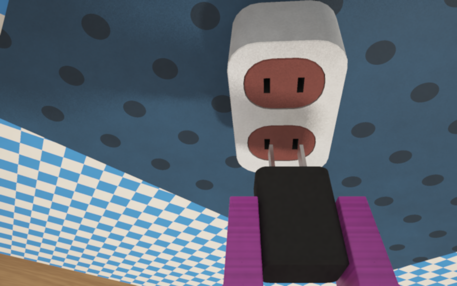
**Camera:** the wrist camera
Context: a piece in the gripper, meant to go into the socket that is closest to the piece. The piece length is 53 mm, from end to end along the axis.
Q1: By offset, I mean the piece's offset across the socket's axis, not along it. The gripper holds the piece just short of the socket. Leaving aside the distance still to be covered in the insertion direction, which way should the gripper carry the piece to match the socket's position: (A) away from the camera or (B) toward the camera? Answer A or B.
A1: A
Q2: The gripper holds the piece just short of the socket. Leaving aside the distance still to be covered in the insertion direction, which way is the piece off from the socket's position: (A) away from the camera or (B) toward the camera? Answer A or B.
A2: B
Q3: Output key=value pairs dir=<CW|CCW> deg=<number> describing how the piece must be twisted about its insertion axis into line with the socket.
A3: dir=CCW deg=5.0
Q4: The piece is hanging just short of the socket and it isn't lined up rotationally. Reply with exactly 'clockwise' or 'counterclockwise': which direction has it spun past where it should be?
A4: clockwise
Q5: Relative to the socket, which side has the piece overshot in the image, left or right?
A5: Right
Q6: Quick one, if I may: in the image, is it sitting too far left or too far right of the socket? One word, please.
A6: right
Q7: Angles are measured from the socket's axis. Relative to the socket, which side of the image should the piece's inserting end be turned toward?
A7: Right
